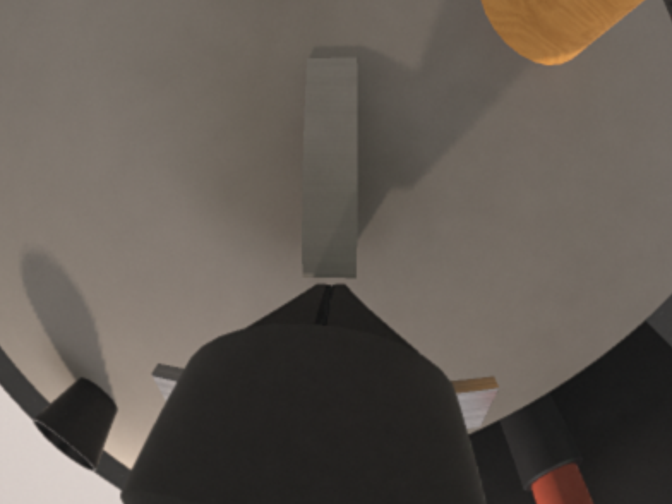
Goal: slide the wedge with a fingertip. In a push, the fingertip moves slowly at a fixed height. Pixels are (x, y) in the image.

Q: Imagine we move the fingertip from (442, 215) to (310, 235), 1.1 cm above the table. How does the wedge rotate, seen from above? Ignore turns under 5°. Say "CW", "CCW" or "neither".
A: CW
